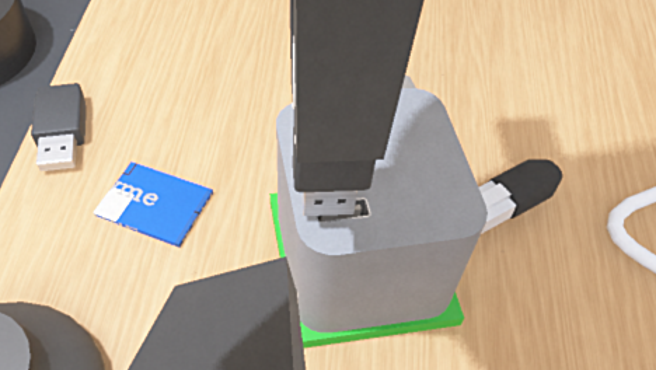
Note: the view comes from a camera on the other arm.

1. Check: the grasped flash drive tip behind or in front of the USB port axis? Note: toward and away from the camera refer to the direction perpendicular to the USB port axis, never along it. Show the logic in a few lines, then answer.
Tip at [327, 207], USB port at [342, 210]
Gap along the axis ≈ 2.2 mm
Pushed straight in, it lands at [327, 213]
Its miss has a component of 4.4 px toward the viewer
Scale that way ≈ 3.36 px/mm
Offset = 4.4 / 3.36 = 1.3 mm
Answer: In front

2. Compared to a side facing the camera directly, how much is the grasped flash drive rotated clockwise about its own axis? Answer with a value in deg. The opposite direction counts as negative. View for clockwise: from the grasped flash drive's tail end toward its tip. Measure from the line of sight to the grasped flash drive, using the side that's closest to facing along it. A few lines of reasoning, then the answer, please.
Across its tip, its midline runs from [302, 208] to [352, 206]
Square to the camera, that would run from [302, 205] to [353, 210]
So it's rolled about 10° anticlockwise
Answer: -10

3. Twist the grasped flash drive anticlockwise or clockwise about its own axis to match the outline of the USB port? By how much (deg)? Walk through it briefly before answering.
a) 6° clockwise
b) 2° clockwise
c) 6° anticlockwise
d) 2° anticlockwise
Across its tip, its midline runs from [302, 208] to [352, 206]
Matched to the USB port, that would run from [302, 211] to [352, 204]
So it's rolled about 6° clockwise
Answer: c
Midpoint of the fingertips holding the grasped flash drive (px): [334, 124]
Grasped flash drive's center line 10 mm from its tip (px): [330, 182]
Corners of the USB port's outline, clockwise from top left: [314, 205], [365, 198], [369, 215], [318, 222]
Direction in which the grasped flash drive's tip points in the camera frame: [0.00, 0.55, 0.83]
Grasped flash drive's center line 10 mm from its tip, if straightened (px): [330, 181]
